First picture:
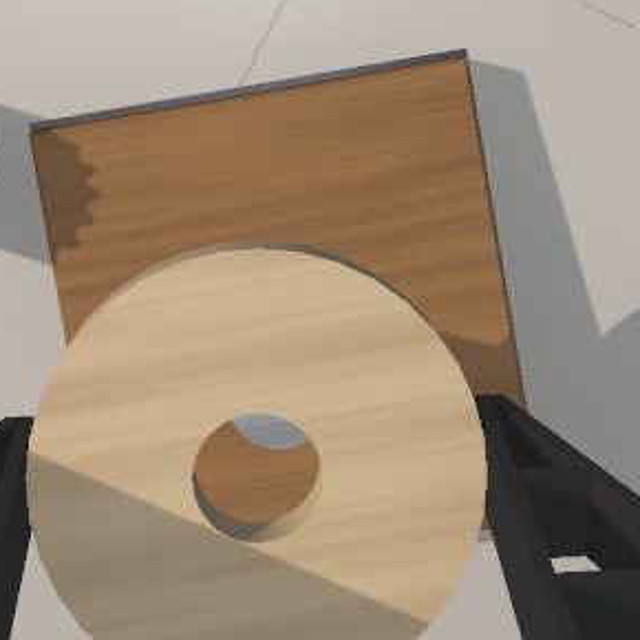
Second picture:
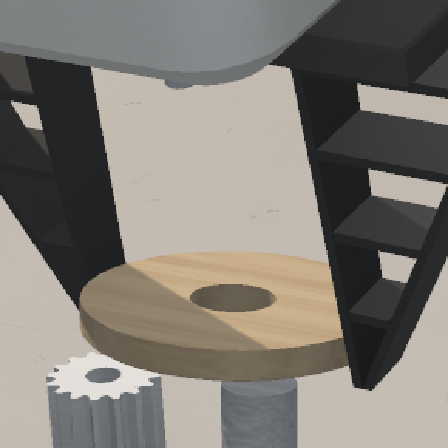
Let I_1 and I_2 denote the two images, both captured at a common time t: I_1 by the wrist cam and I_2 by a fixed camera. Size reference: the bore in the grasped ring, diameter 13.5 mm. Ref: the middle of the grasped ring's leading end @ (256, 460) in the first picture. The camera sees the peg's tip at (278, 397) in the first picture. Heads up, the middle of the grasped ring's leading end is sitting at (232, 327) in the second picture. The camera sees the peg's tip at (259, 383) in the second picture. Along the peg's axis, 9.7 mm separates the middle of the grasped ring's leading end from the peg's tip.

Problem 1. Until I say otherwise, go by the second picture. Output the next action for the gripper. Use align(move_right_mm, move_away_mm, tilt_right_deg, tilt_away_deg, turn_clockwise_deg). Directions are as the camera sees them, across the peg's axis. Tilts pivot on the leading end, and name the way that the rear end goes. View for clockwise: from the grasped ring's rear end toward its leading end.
align(4.0, 1.5, -1, 1, 0)
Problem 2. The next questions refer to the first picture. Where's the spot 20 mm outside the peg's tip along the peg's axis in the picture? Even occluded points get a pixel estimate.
(279, 464)
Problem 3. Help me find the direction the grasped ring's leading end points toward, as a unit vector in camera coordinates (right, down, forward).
[-0.03, -0.03, 1.00]
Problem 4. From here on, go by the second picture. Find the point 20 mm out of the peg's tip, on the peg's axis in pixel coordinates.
(257, 261)
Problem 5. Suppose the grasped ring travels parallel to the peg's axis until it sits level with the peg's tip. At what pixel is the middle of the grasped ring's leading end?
(233, 386)
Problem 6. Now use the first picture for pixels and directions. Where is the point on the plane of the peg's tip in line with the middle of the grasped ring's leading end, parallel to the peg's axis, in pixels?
(257, 428)
